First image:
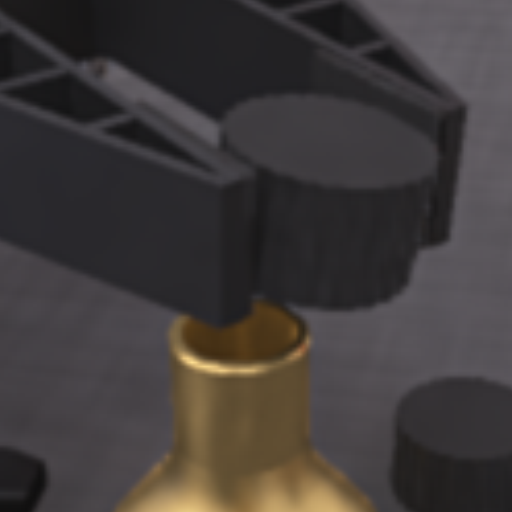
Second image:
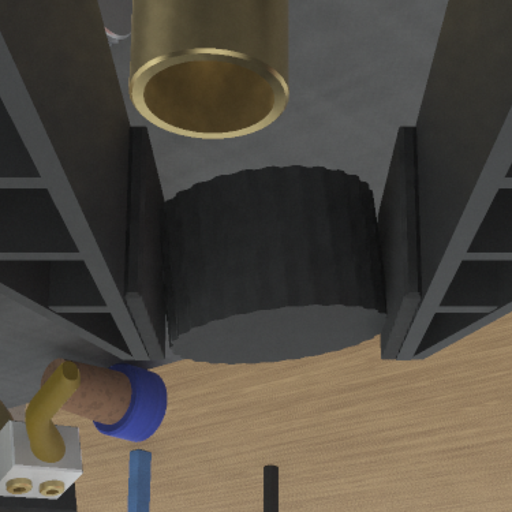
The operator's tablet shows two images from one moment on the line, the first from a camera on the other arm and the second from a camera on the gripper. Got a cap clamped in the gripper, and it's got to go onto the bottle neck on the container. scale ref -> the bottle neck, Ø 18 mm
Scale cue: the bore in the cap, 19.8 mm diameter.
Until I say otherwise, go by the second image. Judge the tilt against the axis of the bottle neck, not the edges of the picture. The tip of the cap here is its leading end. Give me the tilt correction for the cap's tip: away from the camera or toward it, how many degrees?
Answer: Away from the camera, 5.6°

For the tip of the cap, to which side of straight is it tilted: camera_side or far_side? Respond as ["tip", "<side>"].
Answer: ["tip", "camera_side"]

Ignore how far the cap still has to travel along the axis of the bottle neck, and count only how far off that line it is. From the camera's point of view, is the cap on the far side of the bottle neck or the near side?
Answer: The far side

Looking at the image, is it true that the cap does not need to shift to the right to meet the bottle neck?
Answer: Yes

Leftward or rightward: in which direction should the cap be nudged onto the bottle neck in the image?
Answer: Leftward

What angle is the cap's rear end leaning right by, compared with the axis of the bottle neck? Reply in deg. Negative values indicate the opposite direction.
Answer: 6.9

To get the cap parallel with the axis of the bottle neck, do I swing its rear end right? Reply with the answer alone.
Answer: no
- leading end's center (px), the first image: [308, 256]
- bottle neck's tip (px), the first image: [239, 331]
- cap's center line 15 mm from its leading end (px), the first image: [330, 139]
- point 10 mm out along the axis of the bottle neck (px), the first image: [237, 261]
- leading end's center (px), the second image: [265, 210]
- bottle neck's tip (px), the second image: [209, 99]
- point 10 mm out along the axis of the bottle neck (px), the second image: [207, 179]
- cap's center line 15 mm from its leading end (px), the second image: [280, 336]
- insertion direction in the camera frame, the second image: [0.00, -0.96, 0.28]
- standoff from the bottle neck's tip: 10.9 mm
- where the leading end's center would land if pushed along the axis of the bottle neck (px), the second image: [265, 126]
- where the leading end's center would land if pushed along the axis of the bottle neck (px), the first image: [306, 334]
